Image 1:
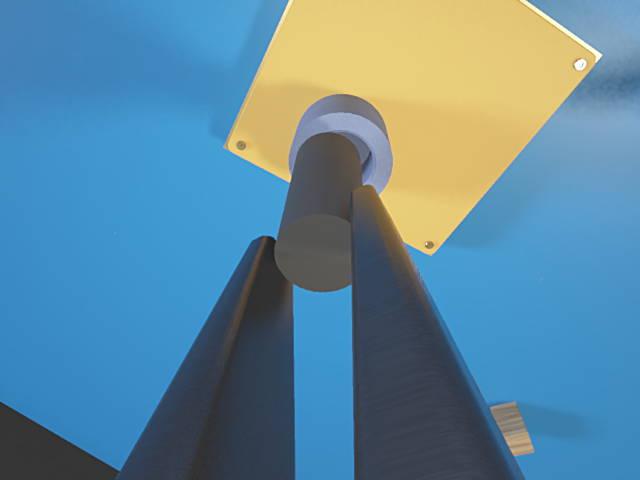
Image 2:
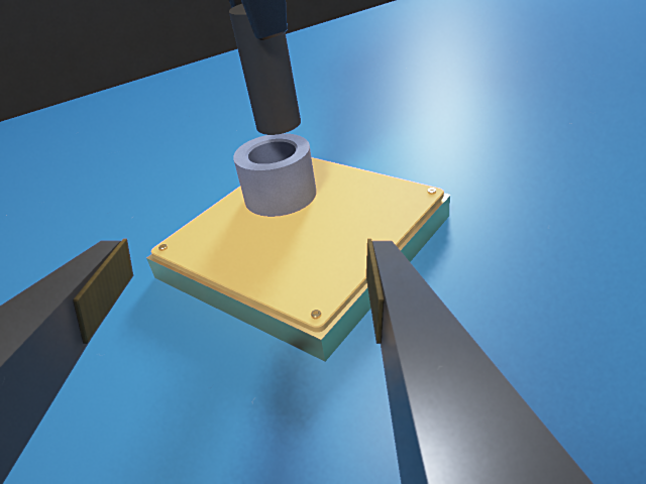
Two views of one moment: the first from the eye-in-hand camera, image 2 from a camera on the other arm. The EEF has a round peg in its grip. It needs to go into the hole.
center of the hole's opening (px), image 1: [340, 164]
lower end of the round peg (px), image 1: [328, 163]
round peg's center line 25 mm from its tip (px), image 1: [325, 196]
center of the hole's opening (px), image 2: [271, 150]
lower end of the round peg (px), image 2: [278, 124]
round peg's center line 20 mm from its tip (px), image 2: [270, 86]
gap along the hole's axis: 12.3 mm
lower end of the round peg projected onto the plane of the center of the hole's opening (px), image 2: [282, 146]
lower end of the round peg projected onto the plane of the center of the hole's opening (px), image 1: [329, 151]
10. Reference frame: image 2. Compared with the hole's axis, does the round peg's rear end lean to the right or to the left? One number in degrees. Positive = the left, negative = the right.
0.8
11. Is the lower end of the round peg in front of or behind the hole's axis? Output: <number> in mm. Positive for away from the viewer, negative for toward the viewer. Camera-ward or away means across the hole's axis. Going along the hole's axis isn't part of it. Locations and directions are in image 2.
2.6
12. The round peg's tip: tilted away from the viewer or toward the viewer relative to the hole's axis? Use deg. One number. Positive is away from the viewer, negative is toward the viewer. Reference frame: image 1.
-0.7
